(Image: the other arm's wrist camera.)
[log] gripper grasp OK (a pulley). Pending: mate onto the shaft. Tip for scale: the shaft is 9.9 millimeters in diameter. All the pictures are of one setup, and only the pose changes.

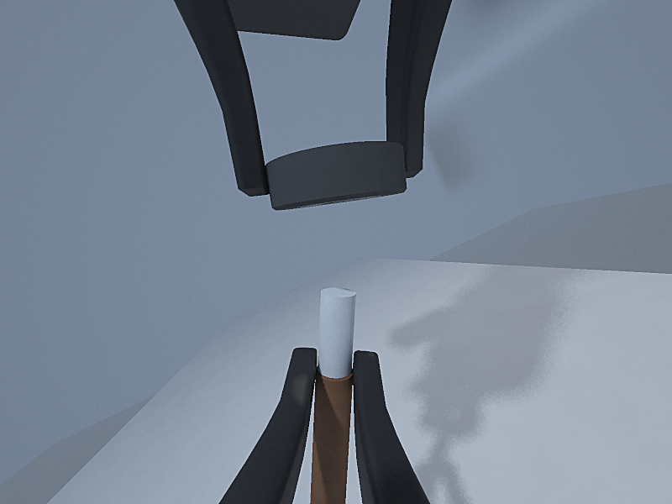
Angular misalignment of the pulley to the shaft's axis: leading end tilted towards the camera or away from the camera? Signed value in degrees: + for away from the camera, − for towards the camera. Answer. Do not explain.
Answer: 3
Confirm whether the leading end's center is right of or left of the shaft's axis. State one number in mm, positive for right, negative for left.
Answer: -1
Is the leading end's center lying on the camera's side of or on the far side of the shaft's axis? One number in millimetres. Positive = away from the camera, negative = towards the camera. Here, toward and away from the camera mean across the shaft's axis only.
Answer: -2
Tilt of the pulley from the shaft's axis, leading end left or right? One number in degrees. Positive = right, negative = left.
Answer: 11

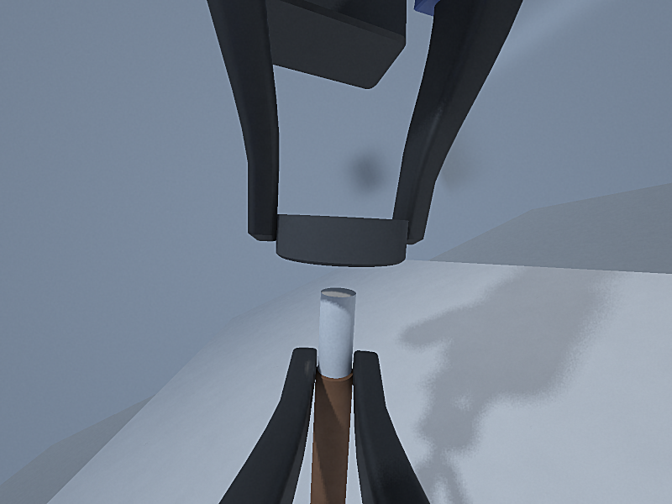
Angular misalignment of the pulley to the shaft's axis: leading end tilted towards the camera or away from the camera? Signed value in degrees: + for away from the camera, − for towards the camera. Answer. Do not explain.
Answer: 0
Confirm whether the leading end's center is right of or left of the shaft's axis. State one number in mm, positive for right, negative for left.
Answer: 0
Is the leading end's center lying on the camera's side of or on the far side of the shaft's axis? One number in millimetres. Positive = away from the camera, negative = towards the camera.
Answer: 0
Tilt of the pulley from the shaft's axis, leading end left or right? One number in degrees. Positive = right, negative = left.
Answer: 0

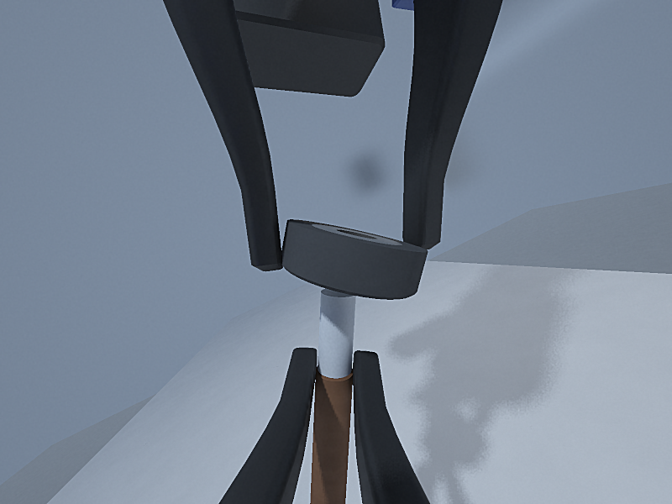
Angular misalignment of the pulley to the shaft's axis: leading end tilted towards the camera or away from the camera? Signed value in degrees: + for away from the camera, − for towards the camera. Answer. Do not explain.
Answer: 2
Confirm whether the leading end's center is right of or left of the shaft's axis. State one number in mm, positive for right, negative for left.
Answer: 2
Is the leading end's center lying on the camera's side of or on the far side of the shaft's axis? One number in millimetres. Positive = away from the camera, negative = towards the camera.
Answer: -6
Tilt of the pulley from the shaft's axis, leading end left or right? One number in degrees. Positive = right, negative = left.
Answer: -9
